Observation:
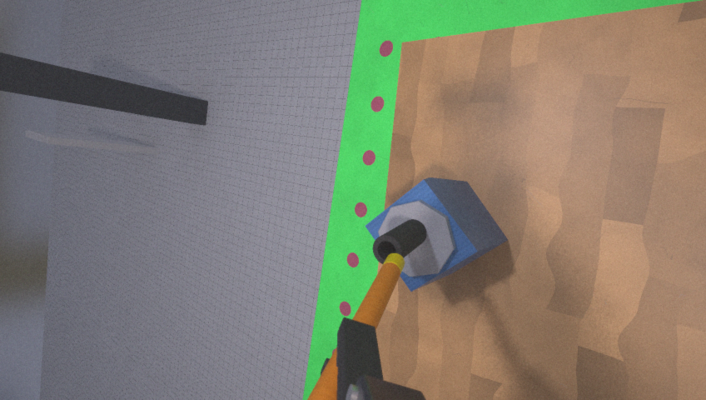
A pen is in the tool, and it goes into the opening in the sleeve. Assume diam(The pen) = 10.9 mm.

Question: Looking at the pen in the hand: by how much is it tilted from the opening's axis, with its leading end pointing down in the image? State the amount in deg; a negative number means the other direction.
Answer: -7
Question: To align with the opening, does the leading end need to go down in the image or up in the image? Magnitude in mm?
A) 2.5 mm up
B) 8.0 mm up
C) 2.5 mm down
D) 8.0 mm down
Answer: A
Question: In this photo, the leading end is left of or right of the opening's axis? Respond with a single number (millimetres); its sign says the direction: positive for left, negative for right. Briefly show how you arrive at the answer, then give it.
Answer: Leading end at (395, 261), opening at (386, 250)
Gap along the axis ≈ 7.4 mm
Pushed straight in, it lands at (400, 257)
Its miss has a component of 14.4 px right
Scale that way ≈ 1.57 px/mm
Offset = 14.4 / 1.57 = 9.2 mm
Answer: -9.2
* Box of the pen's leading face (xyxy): [388, 254, 403, 268]
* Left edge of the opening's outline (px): (377, 249)
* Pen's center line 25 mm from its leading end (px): (385, 282)
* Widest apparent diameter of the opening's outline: 20 px
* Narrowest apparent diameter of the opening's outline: 17 px
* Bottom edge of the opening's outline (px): (386, 260)
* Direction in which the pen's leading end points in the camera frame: [0.33, -0.30, 0.90]
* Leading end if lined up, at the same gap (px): (381, 254)
